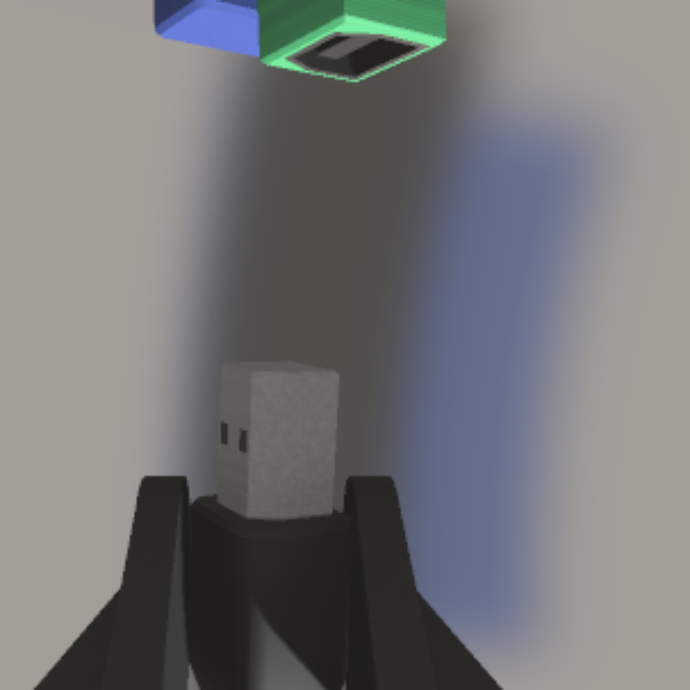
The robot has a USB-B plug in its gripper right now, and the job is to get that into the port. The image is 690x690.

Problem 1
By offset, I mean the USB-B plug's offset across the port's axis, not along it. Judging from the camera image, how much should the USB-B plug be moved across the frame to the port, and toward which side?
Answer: 7 mm toward the right
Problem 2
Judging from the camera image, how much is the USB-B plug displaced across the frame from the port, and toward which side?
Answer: 7 mm toward the left
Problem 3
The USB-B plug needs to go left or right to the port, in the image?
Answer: Right
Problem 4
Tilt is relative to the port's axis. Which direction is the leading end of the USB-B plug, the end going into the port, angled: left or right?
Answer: right
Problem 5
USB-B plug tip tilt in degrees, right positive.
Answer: 5
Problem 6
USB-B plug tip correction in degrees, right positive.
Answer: -5
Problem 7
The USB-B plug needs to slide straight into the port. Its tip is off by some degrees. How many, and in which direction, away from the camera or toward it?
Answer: 7 degrees, toward the camera.
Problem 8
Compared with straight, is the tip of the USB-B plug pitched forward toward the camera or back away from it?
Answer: The tip is pitched forward toward the camera.
